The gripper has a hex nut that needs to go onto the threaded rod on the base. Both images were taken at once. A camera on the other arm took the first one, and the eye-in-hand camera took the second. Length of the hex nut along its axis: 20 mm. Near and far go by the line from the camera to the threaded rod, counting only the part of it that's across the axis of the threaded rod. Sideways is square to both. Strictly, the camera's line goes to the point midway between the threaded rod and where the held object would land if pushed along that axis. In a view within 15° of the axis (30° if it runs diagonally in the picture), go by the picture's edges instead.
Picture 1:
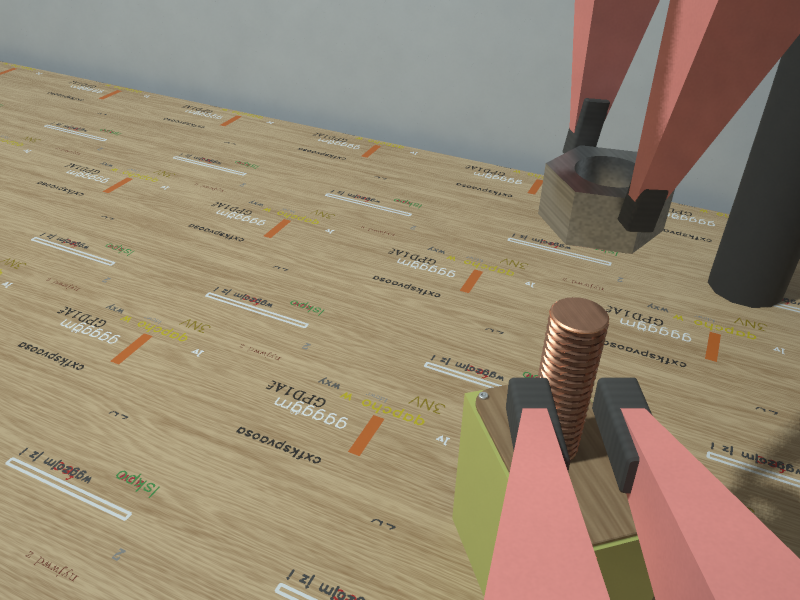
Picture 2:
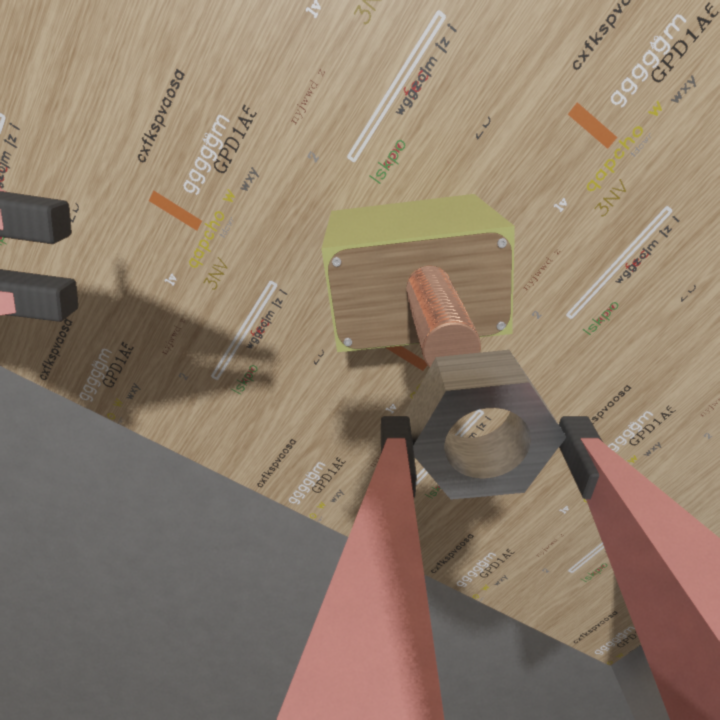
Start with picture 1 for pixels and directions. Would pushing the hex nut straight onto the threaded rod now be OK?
Yes. It's lined up and straight, so guide it straight on.
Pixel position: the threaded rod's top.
(579, 313)
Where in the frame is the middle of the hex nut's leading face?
(599, 222)
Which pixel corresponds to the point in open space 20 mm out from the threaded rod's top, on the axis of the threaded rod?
(588, 271)
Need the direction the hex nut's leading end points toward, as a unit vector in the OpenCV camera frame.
[-0.02, 0.81, 0.59]
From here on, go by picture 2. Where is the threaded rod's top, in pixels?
(452, 349)
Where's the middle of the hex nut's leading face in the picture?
(473, 406)
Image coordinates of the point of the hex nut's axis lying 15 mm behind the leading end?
(483, 433)
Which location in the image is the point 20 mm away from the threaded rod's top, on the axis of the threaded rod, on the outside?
(461, 374)
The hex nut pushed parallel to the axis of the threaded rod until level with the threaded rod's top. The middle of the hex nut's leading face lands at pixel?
(452, 350)
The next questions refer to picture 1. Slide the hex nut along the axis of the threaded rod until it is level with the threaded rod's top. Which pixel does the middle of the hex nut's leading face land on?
(580, 313)
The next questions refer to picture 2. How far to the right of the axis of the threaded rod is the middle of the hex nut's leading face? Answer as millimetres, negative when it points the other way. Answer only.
0.0
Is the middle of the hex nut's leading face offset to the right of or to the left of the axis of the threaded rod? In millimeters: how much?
0.0 mm
